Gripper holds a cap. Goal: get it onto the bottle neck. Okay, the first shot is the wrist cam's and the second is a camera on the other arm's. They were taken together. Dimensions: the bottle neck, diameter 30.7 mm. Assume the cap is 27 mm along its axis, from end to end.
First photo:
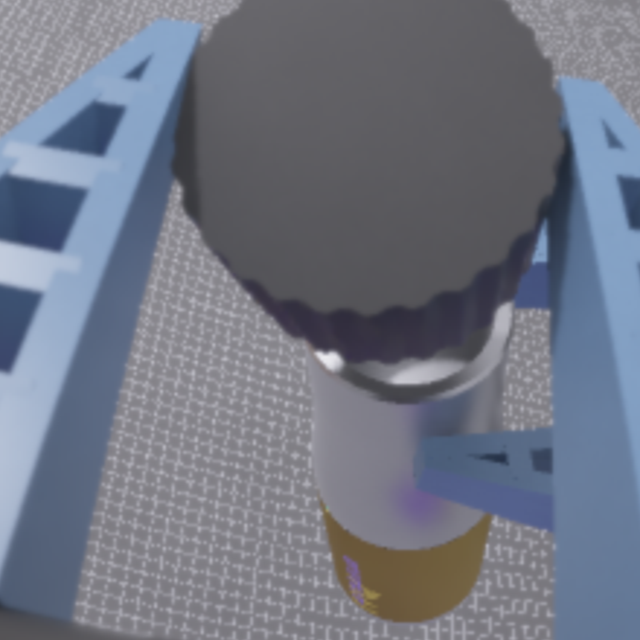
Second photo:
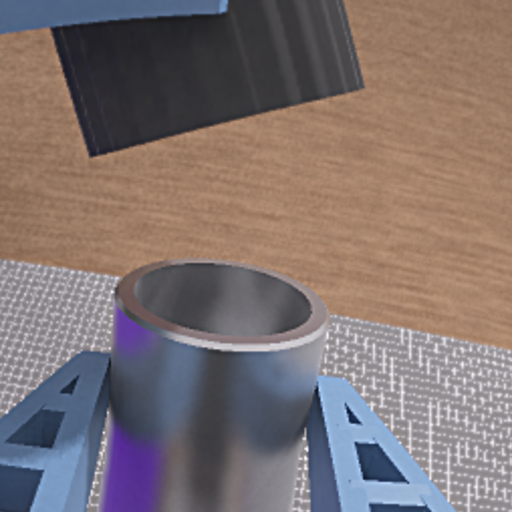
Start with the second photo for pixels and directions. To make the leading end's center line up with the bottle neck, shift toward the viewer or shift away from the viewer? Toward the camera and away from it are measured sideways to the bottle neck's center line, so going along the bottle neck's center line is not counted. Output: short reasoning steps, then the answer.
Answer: The second photo: leading end at [225, 118], bottle neck at [223, 295]
The first photo: leading end at [384, 212], bottle neck at [407, 308]
Let g be the gap along the axis, d the offset away from the second photo's camera, and s the offset to the right in the second photo
s ≈ -2.7 mm
In the second photo it looks 23.6 mm out along the axis: 0.92 g + 0.39 d + 0.01 s = 23.6
In the first photo it looks -2.8 mm across the axis (right is positive): -1.0 d - 0.07 s = -2.8
Solving: g = 24.4 mm, d = 3.0 mm
So: toward
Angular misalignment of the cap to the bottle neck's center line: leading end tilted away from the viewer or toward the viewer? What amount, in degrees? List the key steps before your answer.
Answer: If it were straight, the cap would be seen about 84° from end-on
It's seen about 89° from end-on
Its tail end leans 89 - 84 = 5° away from the viewer, so its leading end points toward the viewer
So: 5° toward
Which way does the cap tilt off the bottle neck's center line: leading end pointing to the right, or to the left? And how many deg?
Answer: 22° right
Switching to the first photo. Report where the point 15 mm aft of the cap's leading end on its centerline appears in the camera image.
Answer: [373, 165]
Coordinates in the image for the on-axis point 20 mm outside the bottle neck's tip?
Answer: [407, 217]
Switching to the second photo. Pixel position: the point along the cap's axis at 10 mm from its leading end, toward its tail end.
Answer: [206, 47]
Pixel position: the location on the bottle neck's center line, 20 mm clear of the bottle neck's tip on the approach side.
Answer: [242, 155]
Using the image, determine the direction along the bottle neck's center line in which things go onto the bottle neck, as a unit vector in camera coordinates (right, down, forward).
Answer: [-0.12, 0.86, 0.50]
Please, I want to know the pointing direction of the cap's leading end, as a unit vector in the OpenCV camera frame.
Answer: [0.26, 0.88, 0.41]
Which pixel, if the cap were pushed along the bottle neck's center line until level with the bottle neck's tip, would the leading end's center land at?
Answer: [205, 284]
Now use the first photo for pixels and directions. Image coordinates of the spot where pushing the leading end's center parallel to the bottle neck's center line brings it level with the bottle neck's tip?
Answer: [387, 325]
